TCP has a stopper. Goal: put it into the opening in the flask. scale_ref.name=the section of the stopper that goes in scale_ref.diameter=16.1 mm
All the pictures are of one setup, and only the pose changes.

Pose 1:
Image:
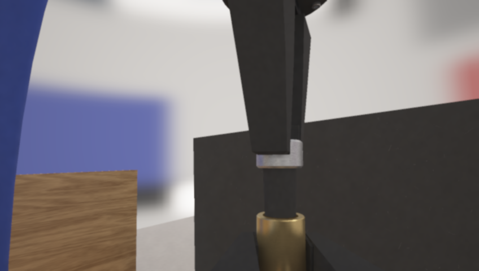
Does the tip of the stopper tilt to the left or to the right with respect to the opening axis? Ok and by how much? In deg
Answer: 0°
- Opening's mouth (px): [280, 215]
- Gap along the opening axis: 0 mm

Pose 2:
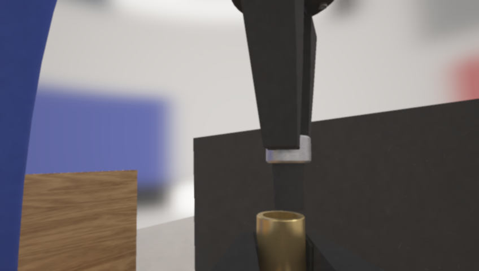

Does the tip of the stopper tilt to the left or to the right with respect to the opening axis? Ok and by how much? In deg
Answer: 0°
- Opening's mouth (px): [280, 215]
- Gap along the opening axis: 3 mm

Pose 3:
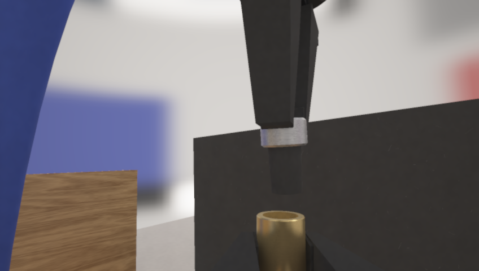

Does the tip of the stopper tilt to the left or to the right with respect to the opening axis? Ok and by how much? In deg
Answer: 2° right
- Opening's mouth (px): [280, 215]
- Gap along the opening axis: 11 mm

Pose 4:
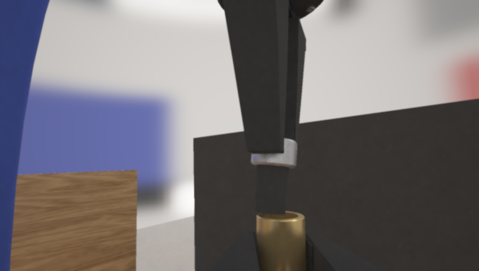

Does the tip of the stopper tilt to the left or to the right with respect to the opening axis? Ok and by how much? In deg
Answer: 5° left
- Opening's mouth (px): [280, 215]
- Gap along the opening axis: 1 mm

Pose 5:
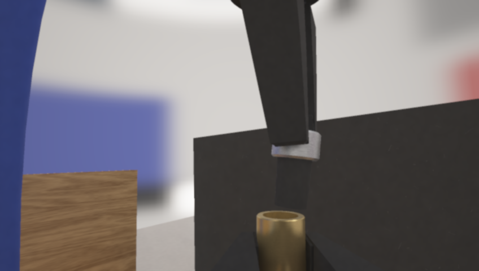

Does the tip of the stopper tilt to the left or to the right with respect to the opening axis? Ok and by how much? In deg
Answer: 6° left
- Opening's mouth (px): [280, 215]
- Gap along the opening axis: 5 mm

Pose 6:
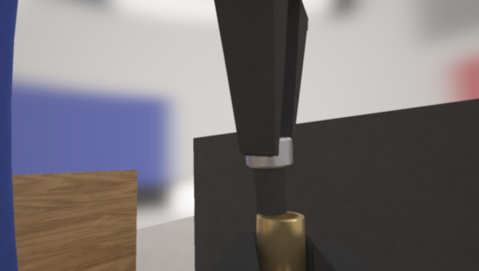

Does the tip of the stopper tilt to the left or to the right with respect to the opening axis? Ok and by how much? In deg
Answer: 2° right
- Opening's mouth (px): [280, 215]
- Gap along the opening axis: 2 mm

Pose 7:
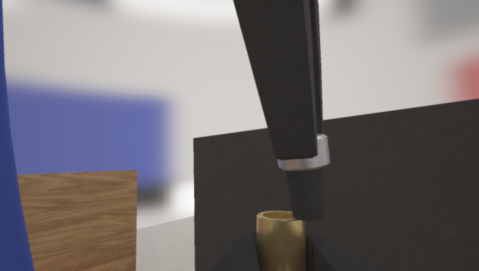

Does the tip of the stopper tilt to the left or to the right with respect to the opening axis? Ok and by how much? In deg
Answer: 5° right
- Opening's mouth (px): [280, 215]
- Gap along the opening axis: 2 mm
